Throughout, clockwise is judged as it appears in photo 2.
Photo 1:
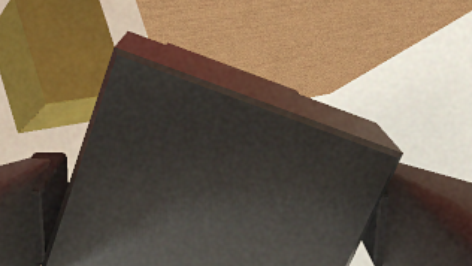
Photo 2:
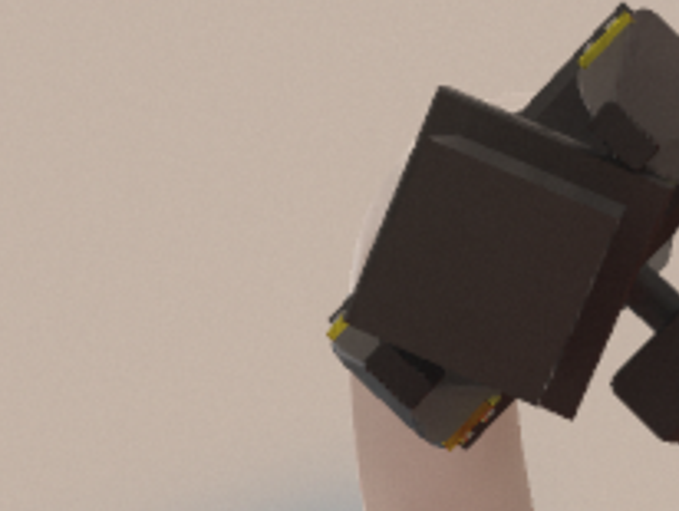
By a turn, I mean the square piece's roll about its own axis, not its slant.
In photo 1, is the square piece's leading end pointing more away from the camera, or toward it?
away
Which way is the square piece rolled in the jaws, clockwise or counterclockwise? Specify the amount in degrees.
counterclockwise, 20°
